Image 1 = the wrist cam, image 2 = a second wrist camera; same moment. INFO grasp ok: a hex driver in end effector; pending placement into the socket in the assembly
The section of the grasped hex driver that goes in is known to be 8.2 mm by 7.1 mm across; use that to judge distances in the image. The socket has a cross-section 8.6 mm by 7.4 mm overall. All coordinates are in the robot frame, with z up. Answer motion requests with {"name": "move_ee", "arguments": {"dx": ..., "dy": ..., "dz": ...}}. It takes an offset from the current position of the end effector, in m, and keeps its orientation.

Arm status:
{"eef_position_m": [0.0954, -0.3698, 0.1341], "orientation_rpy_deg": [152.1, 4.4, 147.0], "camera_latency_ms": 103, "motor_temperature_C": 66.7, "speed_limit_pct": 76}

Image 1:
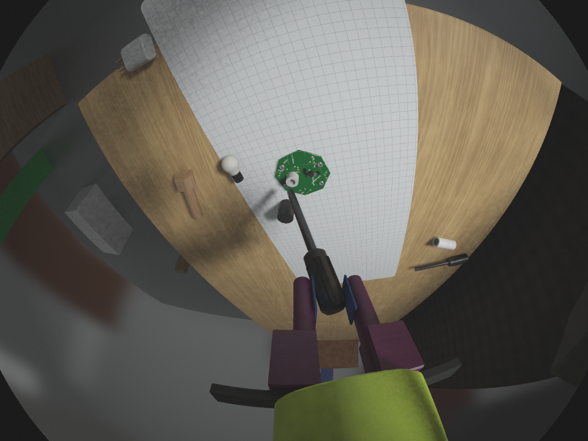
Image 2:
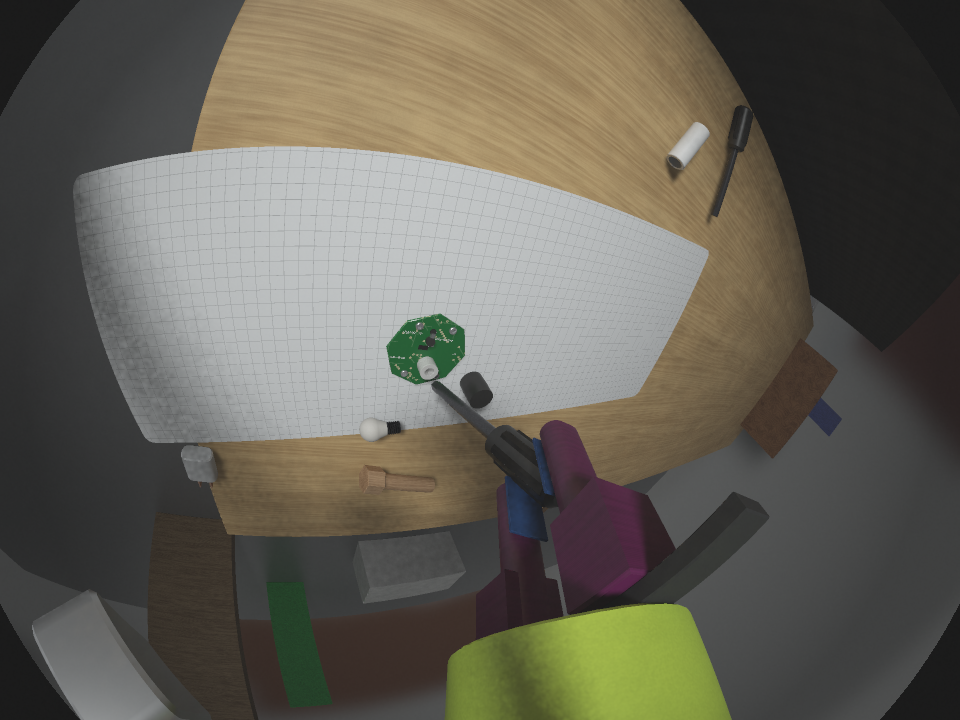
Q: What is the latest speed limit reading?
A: 76%
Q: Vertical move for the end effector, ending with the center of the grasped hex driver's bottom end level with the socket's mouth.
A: {"name": "move_ee", "arguments": {"dx": 0.0000, "dy": 0.0000, "dz": -0.0135}}
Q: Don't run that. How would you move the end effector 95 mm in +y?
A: {"name": "move_ee", "arguments": {"dx": 0.0000, "dy": 0.0950, "dz": 0.0000}}
